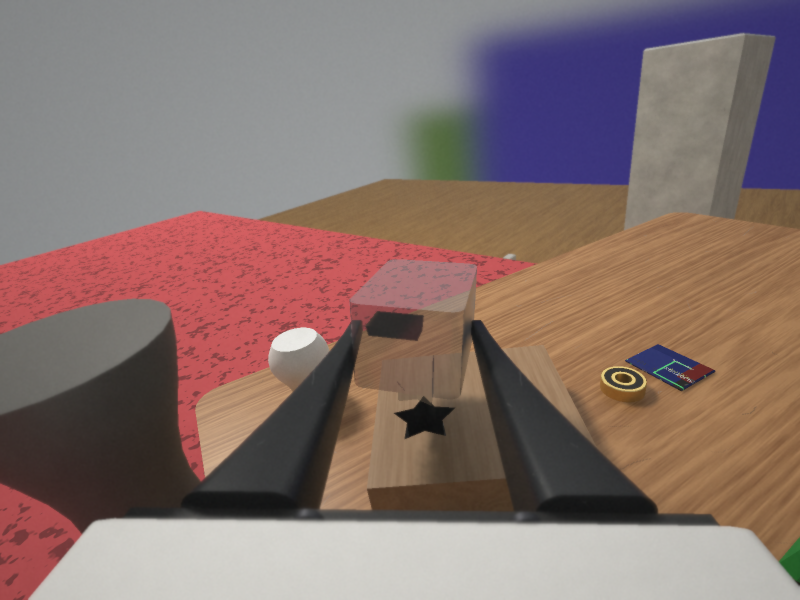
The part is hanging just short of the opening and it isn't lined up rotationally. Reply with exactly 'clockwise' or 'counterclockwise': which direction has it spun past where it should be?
clockwise
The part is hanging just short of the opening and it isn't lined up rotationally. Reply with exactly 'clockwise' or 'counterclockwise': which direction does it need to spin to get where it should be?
counterclockwise
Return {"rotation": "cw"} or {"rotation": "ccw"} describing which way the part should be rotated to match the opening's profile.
{"rotation": "ccw"}
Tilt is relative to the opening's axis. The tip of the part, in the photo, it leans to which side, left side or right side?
left
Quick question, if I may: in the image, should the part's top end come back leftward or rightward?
It should come back 7° leftward.
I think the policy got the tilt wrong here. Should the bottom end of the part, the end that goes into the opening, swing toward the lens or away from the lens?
away
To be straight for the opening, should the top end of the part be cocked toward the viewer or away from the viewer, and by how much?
Toward the viewer, 4°
